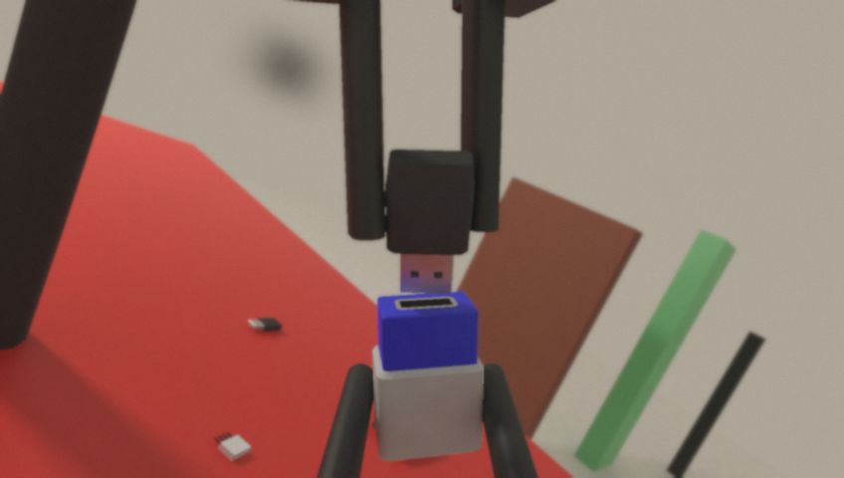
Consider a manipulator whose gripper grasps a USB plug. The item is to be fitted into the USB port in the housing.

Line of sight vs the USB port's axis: 70°
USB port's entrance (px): (425, 303)
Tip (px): (425, 287)
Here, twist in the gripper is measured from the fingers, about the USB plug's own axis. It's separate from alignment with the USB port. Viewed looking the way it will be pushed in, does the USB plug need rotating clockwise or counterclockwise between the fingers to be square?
counterclockwise
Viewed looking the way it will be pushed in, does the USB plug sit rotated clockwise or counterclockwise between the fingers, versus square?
clockwise
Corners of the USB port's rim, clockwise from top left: (398, 301), (449, 298), (453, 304), (401, 308)
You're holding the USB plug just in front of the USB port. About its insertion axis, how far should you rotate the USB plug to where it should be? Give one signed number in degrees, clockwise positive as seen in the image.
-10°
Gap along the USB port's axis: 3.8 mm
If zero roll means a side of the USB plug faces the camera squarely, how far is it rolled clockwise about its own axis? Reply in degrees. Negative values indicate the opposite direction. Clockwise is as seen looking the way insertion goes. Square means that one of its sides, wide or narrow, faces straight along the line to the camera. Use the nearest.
-1
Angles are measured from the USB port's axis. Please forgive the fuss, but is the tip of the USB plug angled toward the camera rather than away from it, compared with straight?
No
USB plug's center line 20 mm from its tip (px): (428, 214)
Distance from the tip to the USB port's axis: 0.0 mm
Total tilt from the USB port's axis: 21°
